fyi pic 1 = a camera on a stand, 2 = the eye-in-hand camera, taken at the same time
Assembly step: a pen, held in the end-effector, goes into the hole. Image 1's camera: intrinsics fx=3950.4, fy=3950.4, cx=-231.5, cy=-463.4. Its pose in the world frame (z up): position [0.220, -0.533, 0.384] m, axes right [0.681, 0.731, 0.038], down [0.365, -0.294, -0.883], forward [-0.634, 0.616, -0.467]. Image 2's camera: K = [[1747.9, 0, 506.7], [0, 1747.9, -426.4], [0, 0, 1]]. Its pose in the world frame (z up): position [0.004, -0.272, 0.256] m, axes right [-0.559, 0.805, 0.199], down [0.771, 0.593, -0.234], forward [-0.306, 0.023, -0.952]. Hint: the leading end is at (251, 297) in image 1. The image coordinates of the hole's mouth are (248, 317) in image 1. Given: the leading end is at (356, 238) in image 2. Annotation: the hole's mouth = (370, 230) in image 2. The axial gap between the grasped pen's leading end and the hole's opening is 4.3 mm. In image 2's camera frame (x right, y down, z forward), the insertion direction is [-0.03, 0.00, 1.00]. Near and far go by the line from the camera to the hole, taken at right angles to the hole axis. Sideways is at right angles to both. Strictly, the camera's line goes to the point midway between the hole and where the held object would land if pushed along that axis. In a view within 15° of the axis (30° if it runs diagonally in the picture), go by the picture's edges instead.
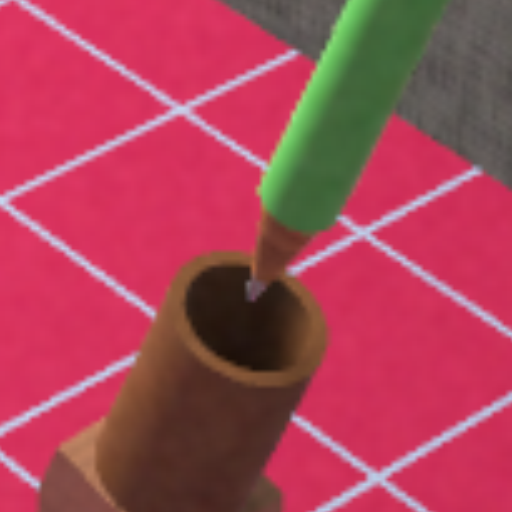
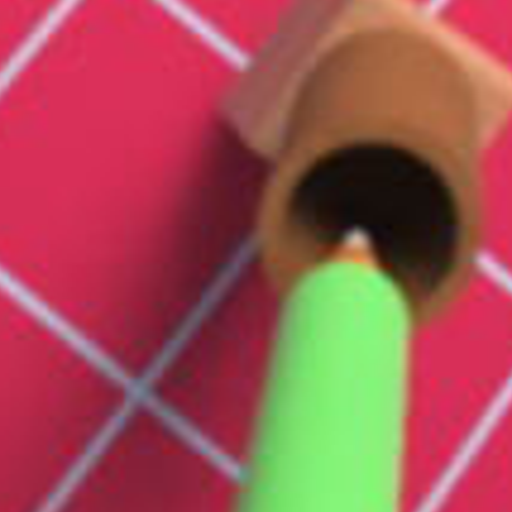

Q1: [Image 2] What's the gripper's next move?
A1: It's lined up and straight, so push it straight in.
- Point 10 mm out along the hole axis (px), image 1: (276, 261)
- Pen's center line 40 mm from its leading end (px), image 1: (368, 61)
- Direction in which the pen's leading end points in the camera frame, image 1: [-0.23, 0.74, 0.63]
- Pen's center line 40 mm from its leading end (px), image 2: (318, 496)
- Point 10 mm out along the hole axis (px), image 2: (364, 278)
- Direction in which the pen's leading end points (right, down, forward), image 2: [-0.03, 0.00, 1.00]
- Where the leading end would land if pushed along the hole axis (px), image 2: (359, 218)
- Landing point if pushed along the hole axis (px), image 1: (239, 320)

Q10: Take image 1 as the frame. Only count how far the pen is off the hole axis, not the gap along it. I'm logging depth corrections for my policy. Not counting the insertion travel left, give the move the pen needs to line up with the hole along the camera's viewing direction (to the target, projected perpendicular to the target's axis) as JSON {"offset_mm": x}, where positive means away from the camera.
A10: {"offset_mm": 1}

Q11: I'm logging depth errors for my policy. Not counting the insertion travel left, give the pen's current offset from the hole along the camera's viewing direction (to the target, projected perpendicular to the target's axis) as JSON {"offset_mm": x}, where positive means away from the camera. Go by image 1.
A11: {"offset_mm": -1}
